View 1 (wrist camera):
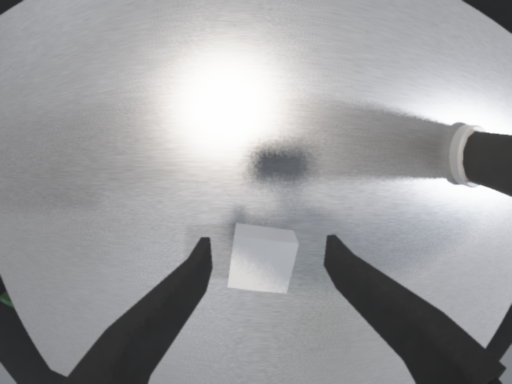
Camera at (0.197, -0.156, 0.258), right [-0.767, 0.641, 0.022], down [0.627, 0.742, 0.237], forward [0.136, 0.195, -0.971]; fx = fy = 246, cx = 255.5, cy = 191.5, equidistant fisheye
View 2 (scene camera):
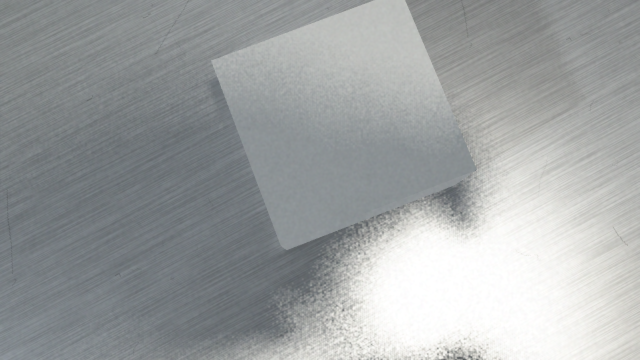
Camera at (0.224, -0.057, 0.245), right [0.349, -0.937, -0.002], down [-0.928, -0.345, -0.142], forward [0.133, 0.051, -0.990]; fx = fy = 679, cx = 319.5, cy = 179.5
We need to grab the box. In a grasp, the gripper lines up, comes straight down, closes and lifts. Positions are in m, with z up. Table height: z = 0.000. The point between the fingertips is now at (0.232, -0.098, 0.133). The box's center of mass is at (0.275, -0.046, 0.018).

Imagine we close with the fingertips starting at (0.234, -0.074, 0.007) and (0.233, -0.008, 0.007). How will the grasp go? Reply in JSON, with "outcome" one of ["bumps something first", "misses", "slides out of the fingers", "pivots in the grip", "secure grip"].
{"outcome": "slides out of the fingers"}
